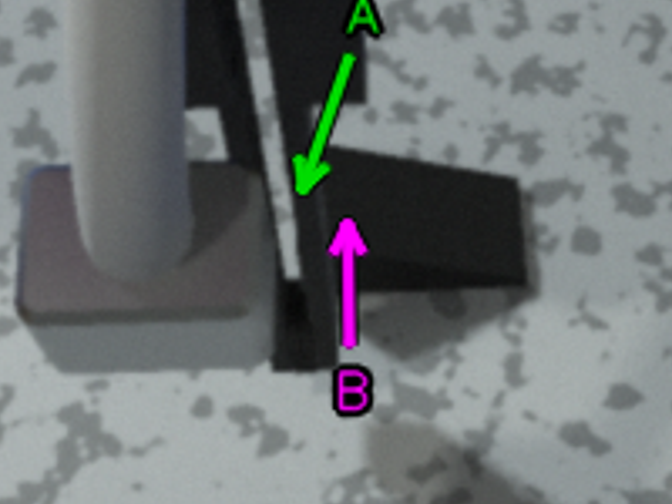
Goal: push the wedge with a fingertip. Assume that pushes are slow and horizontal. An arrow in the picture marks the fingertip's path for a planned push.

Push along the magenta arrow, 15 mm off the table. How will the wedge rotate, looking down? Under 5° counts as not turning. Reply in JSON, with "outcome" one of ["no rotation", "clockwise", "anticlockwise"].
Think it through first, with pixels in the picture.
The push goes from (349, 342) to (347, 223).
In the picture, it goes mostly up.
The center of mass is at (384, 222). Projected to the push's height, it's at (383, 203).
The push's line passes left of the center of mass.
Pushing up, left of the center of mass, turns it clockwise.
Answer: {"outcome": "clockwise"}
